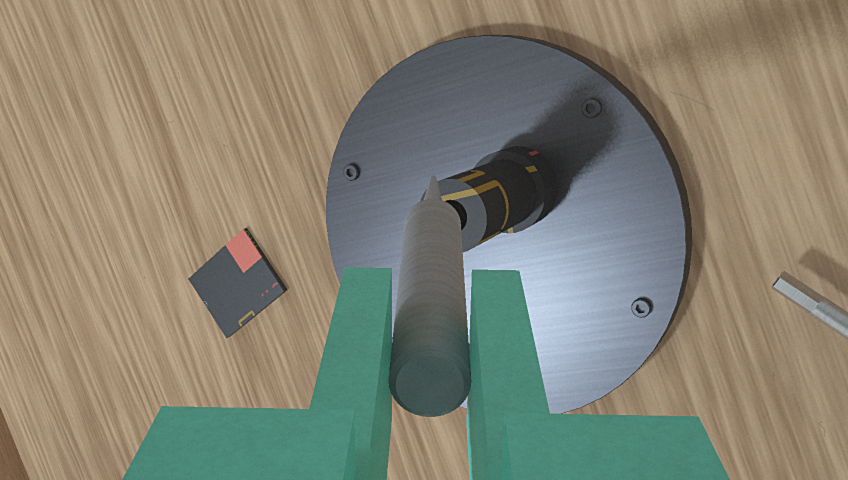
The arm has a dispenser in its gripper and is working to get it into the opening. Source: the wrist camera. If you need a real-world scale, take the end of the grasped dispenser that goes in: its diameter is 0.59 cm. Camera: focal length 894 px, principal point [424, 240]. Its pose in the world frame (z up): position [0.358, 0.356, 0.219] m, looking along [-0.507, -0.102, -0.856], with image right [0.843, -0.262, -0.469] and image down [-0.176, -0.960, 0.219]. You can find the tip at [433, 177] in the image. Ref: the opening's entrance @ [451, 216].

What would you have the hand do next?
Swing the dispenser's tail end 17 degrees up in the image and 22 degrees away from the camera, pivoting on its tip. Move the dispenser 9.4 mm down in the image. Then push it straight in.
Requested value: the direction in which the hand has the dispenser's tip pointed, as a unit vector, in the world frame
[-0.40, 0.25, -0.88]
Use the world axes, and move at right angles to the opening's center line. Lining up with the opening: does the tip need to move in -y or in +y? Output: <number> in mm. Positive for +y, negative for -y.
-9.2
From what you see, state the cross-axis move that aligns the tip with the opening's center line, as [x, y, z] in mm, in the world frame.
[1.7, -9.2, 0.0]
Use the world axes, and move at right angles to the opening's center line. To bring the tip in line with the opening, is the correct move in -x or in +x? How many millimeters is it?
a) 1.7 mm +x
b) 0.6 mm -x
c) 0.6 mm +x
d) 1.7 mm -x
a
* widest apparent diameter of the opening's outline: 34 px
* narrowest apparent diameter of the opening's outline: 29 px
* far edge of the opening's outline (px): [438, 221]
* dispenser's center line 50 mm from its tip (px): [431, 267]
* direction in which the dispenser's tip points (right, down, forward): [0.01, -0.36, 0.93]
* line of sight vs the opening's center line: 29 degrees
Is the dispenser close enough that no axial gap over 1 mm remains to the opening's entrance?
yes
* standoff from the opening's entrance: 0.4 mm
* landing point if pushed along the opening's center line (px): [434, 177]
